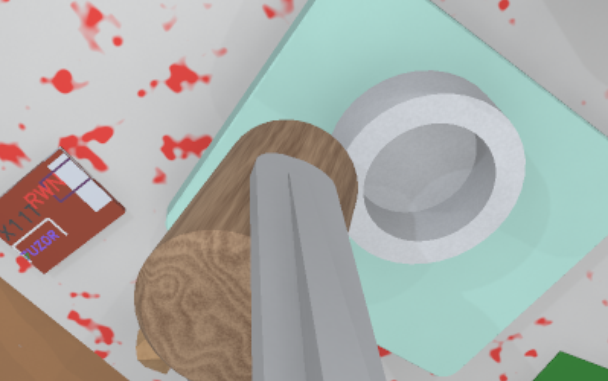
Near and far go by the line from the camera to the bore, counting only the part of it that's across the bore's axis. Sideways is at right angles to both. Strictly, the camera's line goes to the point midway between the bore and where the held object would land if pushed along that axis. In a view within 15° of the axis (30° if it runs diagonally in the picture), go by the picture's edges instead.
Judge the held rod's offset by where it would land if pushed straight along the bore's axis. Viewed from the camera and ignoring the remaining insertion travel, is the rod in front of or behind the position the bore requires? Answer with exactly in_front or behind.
in_front

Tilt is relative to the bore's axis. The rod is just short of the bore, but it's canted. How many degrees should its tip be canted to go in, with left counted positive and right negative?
+12.7°

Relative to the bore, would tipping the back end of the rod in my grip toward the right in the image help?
Yes

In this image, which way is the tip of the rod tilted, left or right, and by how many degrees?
Right, 12.7 degrees

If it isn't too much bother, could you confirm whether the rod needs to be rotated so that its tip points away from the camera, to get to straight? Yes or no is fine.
No

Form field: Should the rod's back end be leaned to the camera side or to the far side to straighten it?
The back end should be leaned 10.6° to the far side.

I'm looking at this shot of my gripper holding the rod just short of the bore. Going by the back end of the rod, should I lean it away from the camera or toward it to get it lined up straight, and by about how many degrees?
Away from the camera, 10.6°

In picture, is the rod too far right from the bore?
No

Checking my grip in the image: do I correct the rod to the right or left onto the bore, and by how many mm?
Right, 28.6 mm
